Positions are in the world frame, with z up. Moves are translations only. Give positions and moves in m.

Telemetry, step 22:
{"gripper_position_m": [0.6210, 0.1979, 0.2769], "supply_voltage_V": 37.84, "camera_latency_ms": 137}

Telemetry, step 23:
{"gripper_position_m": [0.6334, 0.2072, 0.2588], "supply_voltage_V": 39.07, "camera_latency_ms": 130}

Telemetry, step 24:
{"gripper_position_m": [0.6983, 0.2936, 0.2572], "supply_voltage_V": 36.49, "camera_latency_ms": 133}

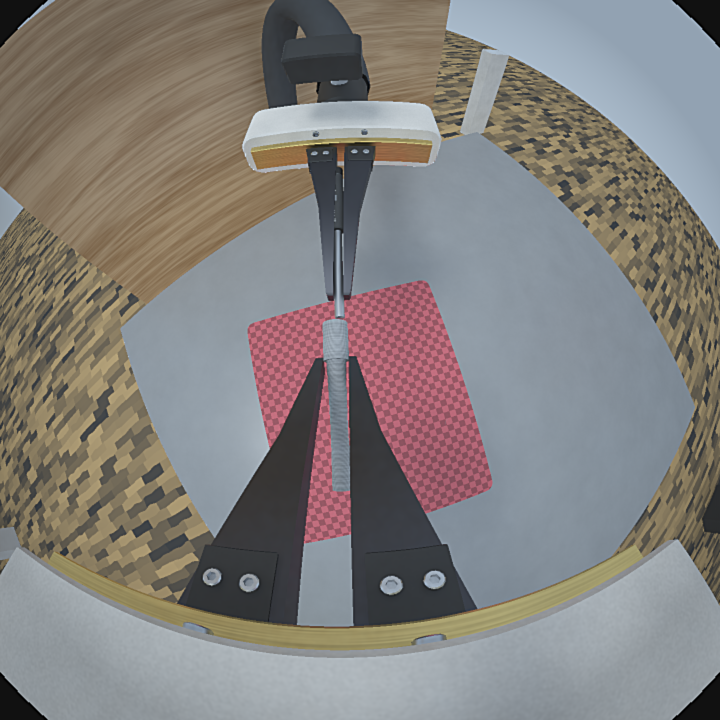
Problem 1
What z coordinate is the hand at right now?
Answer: 0.2572
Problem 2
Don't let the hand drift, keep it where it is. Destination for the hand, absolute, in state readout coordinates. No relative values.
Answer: [0.6983, 0.2936, 0.2572]
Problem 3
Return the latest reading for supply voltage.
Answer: 36.49 V
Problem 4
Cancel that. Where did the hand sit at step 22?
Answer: [0.6210, 0.1979, 0.2769]
